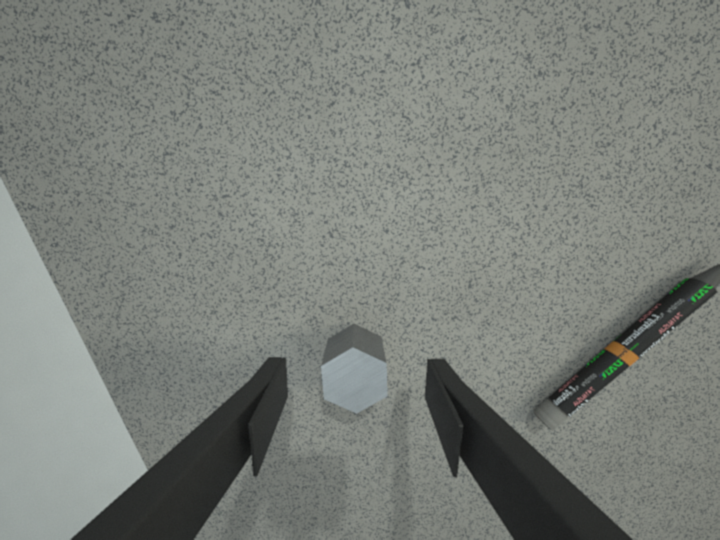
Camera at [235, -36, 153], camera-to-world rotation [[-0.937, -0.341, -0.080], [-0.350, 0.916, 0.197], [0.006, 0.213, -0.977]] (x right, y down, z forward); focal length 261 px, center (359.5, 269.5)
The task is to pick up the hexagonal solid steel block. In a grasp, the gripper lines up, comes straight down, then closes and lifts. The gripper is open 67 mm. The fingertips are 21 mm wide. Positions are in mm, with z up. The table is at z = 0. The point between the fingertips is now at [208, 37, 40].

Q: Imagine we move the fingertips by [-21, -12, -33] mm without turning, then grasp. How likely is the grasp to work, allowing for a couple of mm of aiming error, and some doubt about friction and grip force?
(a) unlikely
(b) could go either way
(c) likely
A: a

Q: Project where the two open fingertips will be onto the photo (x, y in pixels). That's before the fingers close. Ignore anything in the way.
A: [340, 337] and [451, 338]

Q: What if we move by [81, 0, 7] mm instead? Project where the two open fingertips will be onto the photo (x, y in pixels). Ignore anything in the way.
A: [104, 328] and [259, 330]

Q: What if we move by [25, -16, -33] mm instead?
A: [268, 307] and [382, 308]
